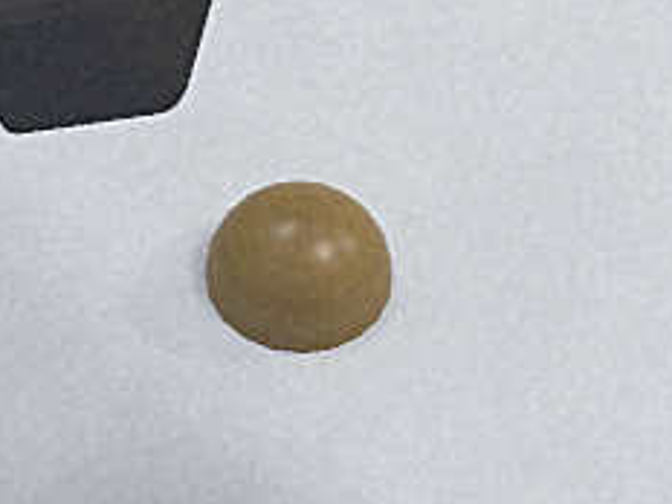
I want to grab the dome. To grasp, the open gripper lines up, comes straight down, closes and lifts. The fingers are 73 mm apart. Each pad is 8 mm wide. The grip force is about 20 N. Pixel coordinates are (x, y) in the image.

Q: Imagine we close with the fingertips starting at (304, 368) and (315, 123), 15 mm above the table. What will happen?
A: It slips out of the fingers as they lift.
